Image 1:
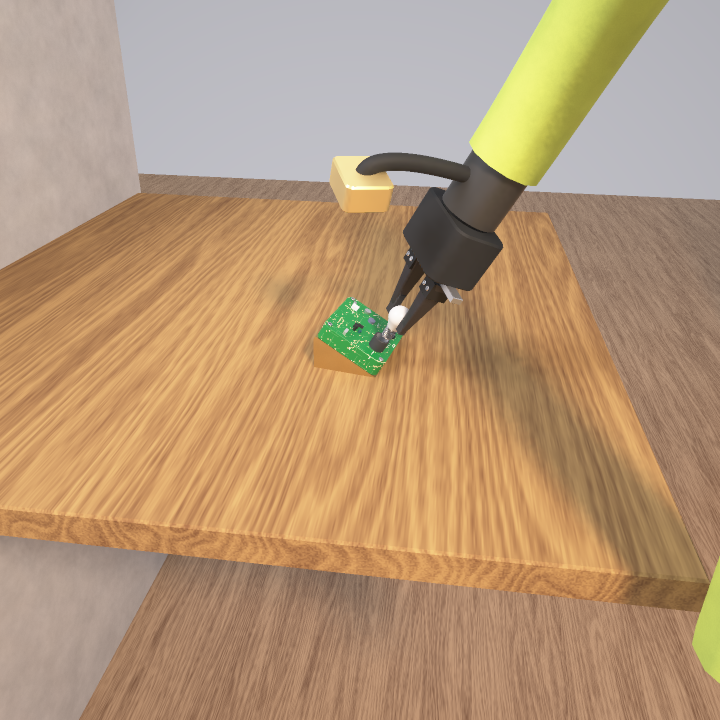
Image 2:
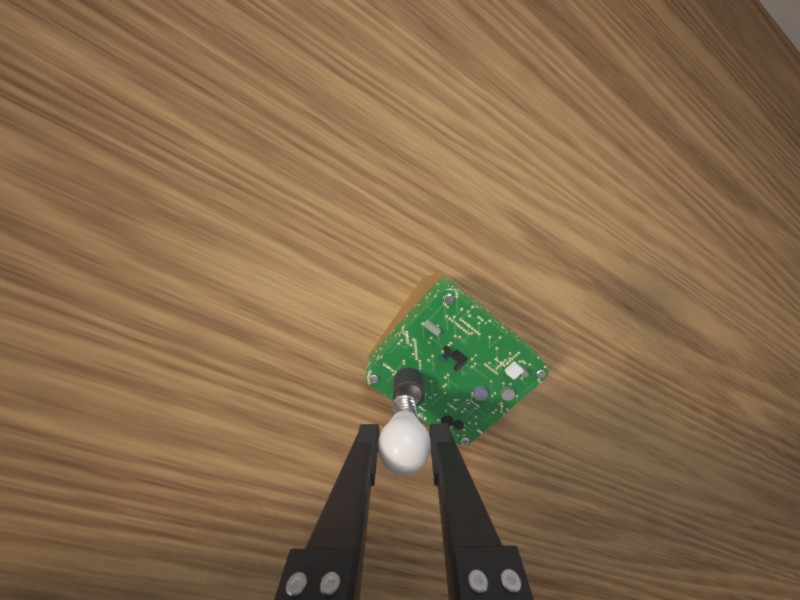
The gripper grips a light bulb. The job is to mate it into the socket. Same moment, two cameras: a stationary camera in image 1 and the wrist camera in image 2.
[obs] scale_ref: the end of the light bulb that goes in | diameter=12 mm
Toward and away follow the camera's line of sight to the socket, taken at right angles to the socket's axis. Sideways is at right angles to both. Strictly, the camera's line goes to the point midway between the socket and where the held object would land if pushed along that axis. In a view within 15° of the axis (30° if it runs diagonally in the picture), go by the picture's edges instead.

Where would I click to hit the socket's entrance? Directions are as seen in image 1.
(382, 337)
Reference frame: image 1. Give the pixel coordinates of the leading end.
(386, 336)
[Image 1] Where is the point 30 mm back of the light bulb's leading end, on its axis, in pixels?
(402, 314)
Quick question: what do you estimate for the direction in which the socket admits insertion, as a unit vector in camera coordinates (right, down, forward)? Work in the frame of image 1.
[-0.47, 0.69, 0.55]
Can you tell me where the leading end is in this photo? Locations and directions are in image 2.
(404, 404)
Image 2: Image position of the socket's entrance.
(408, 395)
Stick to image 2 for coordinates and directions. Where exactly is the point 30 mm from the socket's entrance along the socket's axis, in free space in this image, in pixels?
(409, 441)
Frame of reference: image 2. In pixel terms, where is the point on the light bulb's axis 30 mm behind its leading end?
(404, 453)
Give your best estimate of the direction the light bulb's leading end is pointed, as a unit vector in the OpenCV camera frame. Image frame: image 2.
[-0.02, -0.34, 0.94]
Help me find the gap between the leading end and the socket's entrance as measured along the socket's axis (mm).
4.4 mm
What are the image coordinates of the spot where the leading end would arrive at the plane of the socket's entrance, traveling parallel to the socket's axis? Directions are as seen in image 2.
(404, 398)
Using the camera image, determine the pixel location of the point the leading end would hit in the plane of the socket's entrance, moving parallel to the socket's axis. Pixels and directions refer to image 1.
(384, 339)
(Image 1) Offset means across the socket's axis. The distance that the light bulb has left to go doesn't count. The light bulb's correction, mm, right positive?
-2.8 mm
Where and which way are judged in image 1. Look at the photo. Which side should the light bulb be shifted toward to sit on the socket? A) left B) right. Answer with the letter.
A
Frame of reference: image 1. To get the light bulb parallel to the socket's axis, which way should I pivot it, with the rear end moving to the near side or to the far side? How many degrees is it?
0°
